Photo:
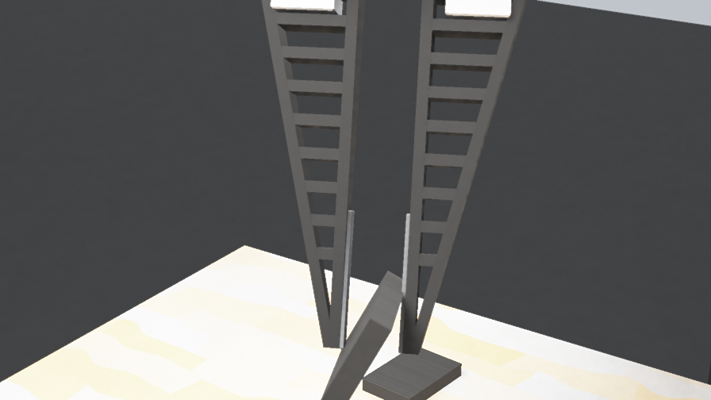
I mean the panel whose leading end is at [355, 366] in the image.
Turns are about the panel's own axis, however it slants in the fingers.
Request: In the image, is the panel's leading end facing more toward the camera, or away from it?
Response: toward
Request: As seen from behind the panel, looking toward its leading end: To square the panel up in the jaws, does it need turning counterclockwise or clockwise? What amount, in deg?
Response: clockwise, 28 deg
